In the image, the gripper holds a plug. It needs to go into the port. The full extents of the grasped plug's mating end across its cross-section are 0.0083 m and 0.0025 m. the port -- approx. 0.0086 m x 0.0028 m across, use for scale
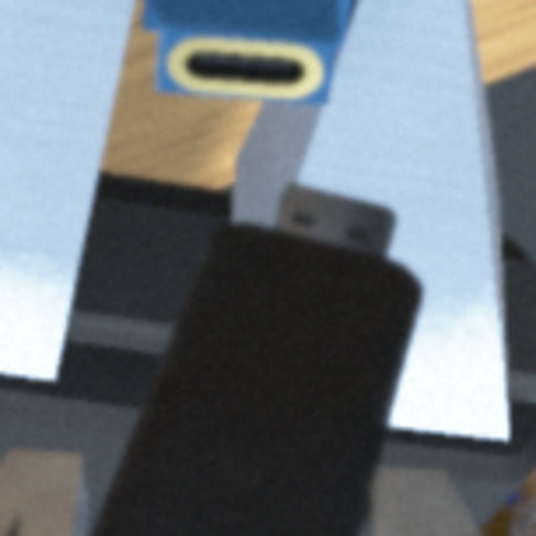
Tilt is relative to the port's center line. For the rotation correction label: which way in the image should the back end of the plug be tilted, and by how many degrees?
Right, 13.5°

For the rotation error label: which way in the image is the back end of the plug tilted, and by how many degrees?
Left, 13.5°

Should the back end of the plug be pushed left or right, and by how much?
Right, 13.5°

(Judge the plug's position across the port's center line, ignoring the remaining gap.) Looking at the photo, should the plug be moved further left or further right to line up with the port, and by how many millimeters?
Further left, 6 mm

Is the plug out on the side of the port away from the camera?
Yes
